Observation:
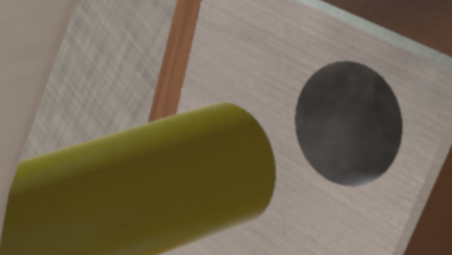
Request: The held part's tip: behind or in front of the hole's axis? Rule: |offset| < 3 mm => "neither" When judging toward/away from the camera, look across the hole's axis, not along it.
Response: neither

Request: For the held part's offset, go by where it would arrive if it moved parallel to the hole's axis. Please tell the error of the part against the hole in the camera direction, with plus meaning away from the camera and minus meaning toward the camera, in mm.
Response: -1.6 mm

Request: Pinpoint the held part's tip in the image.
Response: (226, 164)

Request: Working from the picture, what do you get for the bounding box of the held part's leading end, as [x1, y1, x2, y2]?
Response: [182, 102, 276, 225]

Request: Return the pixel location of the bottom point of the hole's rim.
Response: (362, 185)

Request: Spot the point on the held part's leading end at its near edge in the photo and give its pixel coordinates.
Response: (272, 150)

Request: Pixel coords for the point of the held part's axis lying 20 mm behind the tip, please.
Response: (116, 200)

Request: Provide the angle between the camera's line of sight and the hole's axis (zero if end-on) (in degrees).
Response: 43°

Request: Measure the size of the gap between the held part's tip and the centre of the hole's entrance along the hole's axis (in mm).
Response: 25.4 mm

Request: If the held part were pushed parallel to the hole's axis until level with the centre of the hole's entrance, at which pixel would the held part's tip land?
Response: (354, 123)
